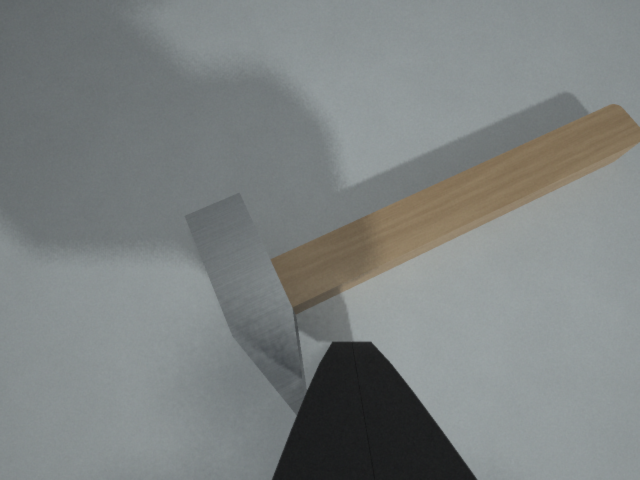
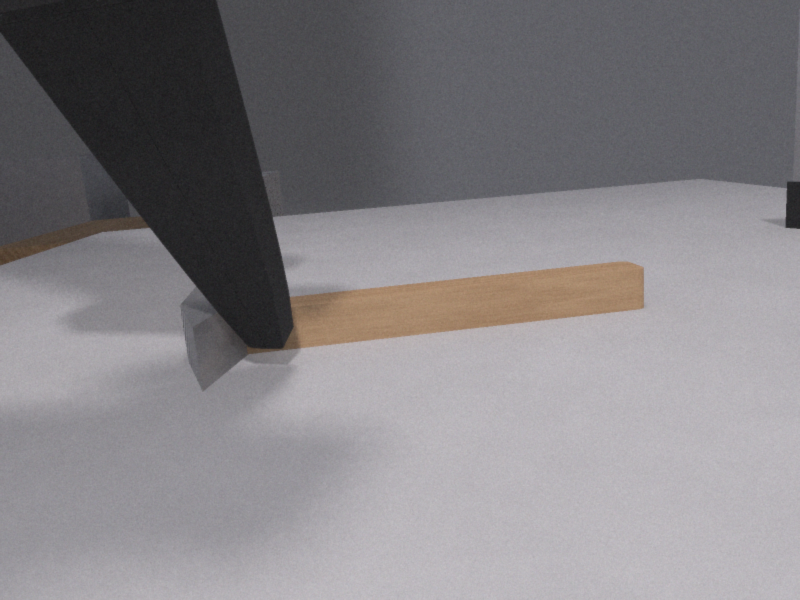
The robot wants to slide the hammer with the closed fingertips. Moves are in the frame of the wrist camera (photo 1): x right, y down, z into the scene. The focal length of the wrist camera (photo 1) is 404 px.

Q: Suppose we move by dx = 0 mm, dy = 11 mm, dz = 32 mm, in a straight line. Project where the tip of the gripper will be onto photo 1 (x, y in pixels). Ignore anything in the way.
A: (346, 358)

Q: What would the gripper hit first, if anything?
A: The table

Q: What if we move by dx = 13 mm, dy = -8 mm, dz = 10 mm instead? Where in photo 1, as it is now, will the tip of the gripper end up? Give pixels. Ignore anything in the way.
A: (383, 325)
